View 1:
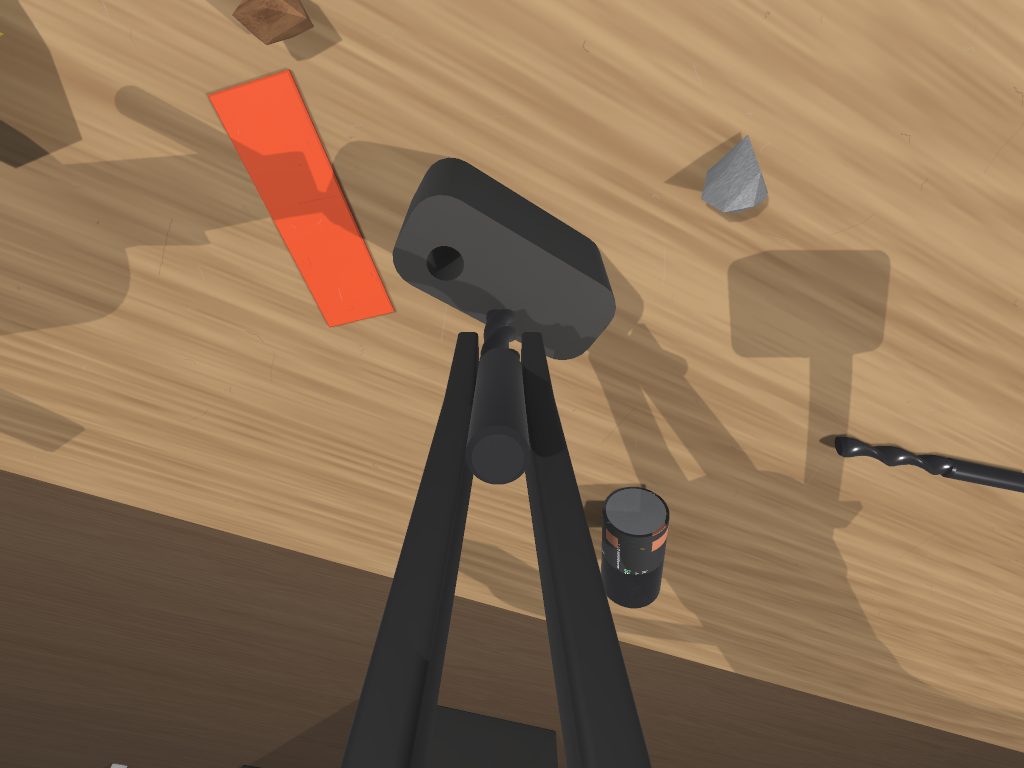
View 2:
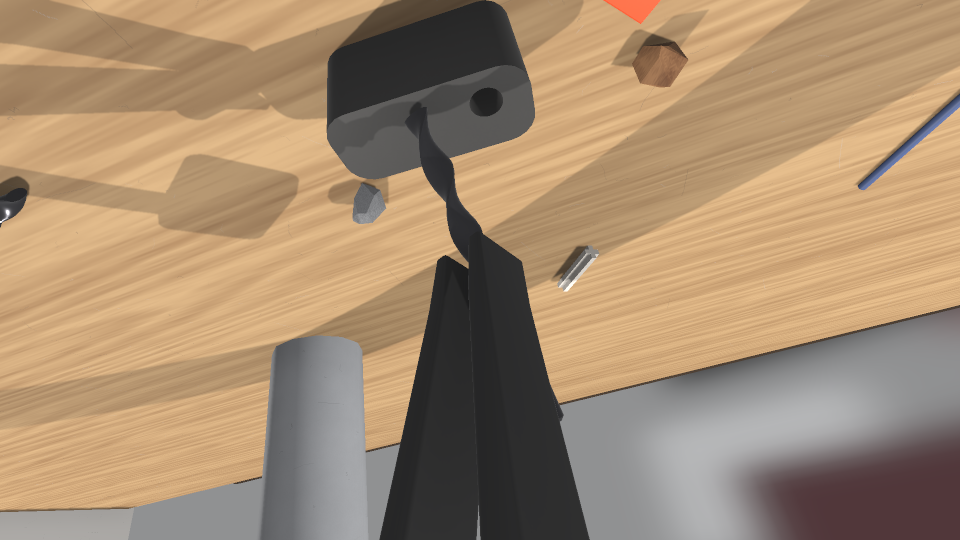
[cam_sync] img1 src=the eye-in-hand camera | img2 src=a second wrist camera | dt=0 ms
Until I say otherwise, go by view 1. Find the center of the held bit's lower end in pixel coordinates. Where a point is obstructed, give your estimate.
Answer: x=501, y=316
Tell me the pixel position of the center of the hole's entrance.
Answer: x=445, y=263
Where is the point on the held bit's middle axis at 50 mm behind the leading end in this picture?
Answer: x=500, y=355
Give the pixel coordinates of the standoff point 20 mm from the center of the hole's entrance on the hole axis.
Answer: x=439, y=293
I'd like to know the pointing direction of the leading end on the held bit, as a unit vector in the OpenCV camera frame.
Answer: [0.00, -0.31, 0.95]
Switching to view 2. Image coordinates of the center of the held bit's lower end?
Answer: x=415, y=115
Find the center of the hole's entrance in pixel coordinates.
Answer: x=486, y=102
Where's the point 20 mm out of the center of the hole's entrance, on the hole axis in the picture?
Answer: x=496, y=142
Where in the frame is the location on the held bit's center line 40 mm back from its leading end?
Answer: x=458, y=215
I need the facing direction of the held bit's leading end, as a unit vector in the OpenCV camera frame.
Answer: [-0.38, -0.89, 0.24]
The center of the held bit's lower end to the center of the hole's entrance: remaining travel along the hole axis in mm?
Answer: 2.8 mm
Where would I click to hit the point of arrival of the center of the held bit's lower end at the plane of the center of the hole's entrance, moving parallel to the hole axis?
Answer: x=415, y=110
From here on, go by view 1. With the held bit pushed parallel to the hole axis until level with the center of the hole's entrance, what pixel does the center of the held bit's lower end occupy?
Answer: x=501, y=312
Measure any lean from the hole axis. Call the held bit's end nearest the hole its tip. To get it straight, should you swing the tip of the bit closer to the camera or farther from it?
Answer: closer
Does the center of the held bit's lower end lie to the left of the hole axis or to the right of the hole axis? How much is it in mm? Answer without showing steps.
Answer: Right, 19.7 mm
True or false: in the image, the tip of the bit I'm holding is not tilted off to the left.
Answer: True
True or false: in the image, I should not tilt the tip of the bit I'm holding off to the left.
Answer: False
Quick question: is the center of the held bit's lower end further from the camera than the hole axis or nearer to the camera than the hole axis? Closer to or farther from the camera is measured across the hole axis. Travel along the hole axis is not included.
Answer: Further
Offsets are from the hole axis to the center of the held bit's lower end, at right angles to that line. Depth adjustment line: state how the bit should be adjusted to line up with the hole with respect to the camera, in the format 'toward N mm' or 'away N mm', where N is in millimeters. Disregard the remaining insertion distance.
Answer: toward 15.7 mm
